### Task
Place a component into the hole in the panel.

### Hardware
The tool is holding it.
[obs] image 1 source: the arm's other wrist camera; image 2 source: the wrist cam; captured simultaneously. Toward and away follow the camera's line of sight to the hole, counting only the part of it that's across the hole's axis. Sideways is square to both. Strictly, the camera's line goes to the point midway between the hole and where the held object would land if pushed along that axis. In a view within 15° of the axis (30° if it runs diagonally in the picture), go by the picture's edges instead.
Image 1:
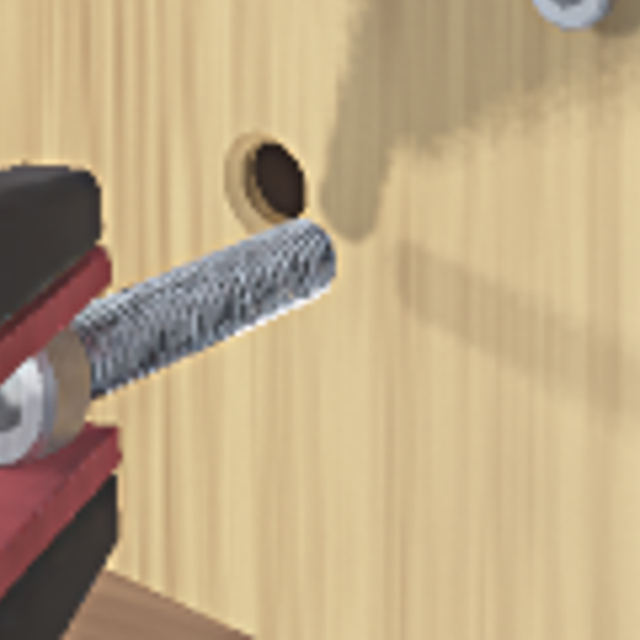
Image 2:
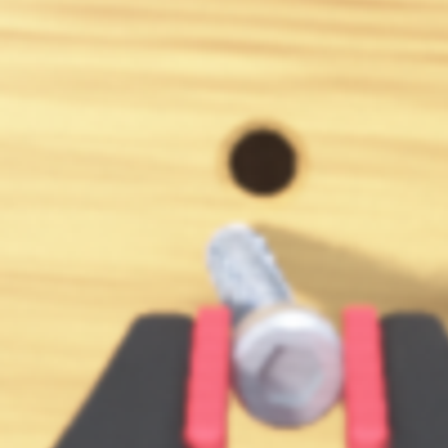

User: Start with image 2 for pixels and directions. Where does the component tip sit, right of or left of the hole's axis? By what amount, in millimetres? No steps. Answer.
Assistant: Left, 2.1 mm
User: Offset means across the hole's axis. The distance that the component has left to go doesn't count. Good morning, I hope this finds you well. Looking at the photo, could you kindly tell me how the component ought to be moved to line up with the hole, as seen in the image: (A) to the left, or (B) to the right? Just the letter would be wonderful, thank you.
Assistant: B
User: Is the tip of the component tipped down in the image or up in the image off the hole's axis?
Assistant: Up
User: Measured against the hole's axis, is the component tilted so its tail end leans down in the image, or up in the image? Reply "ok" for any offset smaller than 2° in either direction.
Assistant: Down
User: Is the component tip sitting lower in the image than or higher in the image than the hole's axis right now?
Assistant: Lower
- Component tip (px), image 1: (307, 257)
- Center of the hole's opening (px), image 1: (265, 187)
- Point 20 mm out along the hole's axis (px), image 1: (62, 295)
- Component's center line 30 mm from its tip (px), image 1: (9, 387)
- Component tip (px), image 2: (235, 254)
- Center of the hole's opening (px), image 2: (263, 165)
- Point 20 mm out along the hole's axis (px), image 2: (259, 196)
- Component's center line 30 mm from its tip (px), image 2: (287, 369)
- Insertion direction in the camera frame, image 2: [0.00, -0.10, 1.00]
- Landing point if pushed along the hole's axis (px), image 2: (237, 246)
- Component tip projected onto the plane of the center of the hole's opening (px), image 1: (344, 235)
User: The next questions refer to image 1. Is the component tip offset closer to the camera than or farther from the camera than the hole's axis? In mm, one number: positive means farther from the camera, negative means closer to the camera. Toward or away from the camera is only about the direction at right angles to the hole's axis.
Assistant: -4.6
